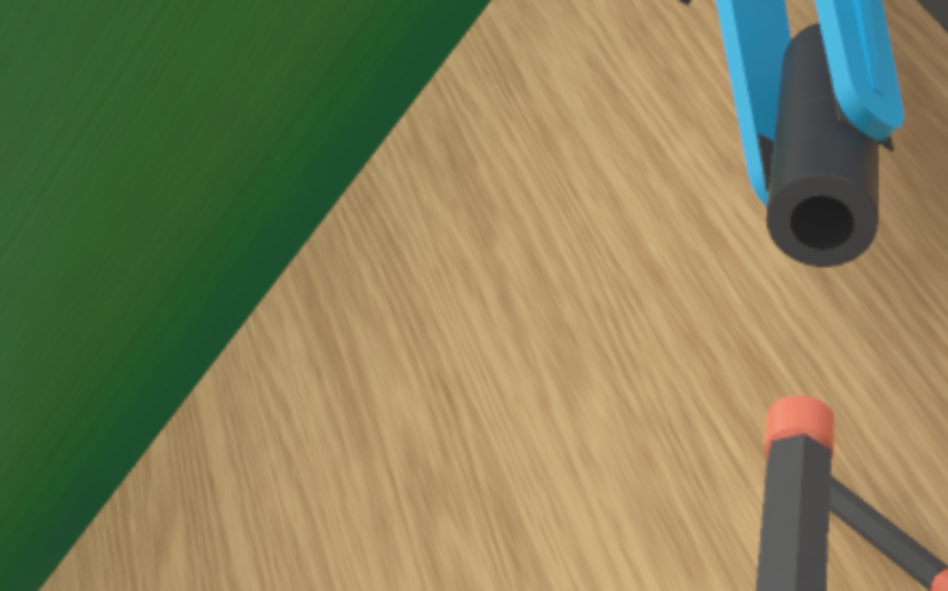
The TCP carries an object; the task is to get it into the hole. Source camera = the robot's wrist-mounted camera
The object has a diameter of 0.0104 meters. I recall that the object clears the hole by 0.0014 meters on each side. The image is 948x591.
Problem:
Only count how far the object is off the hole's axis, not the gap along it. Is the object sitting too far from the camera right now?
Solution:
No
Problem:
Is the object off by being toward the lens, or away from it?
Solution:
Toward the lens, 16.1 mm.
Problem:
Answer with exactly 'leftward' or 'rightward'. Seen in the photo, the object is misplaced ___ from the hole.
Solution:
leftward
